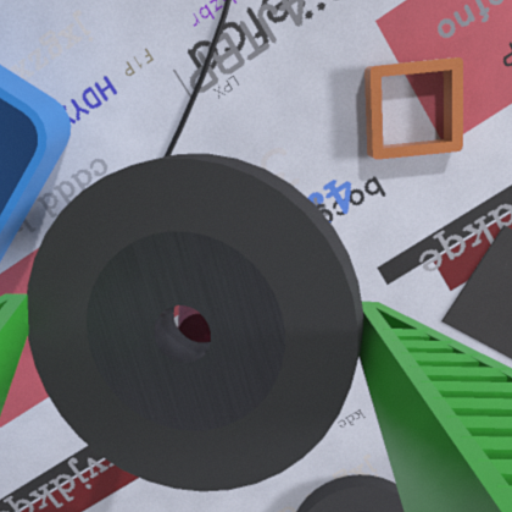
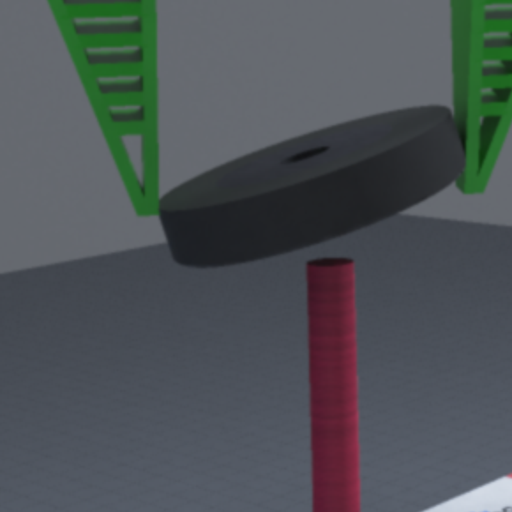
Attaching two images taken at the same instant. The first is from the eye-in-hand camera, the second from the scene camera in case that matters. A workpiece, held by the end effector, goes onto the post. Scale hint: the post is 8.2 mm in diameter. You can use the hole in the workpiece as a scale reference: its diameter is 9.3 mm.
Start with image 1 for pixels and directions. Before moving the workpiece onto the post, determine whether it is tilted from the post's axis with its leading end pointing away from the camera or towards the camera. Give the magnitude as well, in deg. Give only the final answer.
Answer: 1° away
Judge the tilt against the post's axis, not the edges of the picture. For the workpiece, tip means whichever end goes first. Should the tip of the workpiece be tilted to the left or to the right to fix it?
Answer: The tip should be tilted to the left.
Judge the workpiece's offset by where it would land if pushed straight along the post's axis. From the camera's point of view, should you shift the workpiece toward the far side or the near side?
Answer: The far side
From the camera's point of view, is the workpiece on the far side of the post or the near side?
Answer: The near side
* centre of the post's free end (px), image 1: (200, 335)
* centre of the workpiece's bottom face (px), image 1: (200, 316)
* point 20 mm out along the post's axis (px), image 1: (200, 375)
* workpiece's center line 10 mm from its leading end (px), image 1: (183, 333)
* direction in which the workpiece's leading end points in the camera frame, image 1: [0.28, -0.27, 0.92]
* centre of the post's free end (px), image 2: (330, 261)
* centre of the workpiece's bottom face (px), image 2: (322, 210)
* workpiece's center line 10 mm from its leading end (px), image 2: (305, 157)
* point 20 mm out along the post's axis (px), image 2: (327, 146)
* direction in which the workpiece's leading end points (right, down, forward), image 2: [0.29, 0.95, 0.08]
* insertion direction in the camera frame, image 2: [0.02, 1.00, 0.01]
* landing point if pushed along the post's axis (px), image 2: (323, 256)
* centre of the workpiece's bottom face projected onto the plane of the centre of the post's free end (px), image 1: (199, 303)
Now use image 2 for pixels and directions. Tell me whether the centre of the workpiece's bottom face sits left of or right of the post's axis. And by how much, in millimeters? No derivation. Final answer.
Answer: 1.1 mm left
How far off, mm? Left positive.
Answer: 1.1 mm
